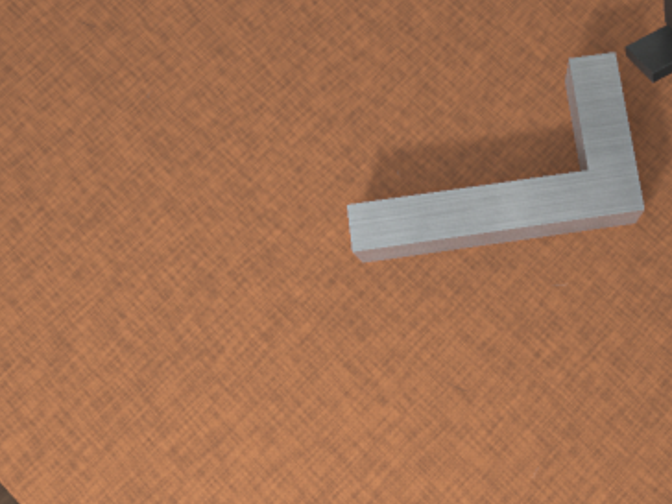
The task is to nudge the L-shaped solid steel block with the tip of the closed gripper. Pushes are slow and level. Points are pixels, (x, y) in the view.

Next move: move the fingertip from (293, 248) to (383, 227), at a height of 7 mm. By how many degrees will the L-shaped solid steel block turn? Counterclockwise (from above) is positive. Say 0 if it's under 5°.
0
